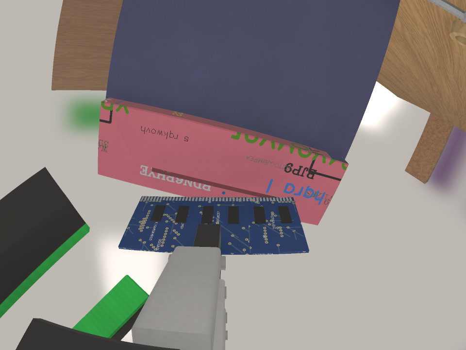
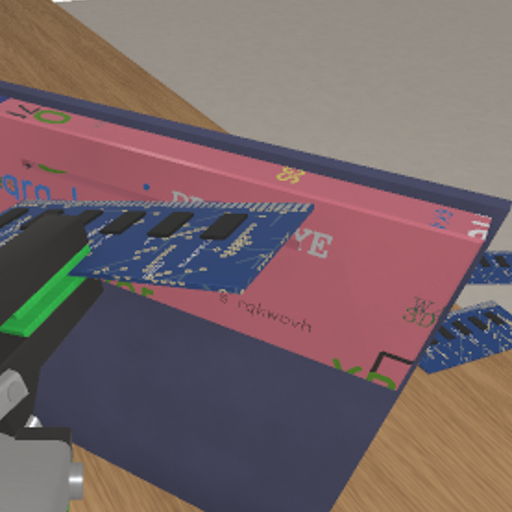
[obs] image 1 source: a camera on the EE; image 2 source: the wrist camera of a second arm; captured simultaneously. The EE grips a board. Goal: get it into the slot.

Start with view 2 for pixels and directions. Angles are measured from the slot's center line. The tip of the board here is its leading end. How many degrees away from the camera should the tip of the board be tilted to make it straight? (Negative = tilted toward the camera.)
-2°
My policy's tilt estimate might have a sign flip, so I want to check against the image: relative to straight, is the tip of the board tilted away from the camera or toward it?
The tip is tilted away from the camera.
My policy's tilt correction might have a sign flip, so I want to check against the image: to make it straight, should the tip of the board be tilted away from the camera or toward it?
The tip should be tilted toward the camera.
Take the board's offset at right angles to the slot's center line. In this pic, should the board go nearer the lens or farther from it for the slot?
Farther
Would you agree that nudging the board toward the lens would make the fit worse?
Yes
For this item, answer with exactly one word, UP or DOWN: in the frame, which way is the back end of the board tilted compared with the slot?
UP
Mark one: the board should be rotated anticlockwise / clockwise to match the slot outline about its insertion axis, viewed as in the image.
clockwise
